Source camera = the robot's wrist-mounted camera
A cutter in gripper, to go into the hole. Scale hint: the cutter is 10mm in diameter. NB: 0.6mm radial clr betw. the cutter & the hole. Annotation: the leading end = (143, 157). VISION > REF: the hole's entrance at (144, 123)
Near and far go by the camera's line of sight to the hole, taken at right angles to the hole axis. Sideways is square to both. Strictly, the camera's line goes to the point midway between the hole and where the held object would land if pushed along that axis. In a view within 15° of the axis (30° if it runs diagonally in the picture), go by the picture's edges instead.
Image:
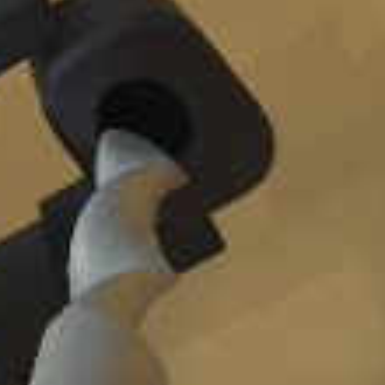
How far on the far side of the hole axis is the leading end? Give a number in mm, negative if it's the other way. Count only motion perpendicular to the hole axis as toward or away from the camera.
+3.2
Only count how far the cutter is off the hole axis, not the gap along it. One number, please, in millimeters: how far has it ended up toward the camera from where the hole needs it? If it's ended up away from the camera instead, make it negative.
-3.2 mm
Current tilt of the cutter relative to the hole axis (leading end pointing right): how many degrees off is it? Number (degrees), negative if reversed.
+13
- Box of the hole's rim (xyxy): [96, 78, 193, 168]
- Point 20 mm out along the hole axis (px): (183, 194)
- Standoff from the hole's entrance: 1.3 mm
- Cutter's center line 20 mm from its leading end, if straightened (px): (182, 235)
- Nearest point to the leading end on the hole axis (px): (146, 127)
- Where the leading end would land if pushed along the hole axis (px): (141, 153)
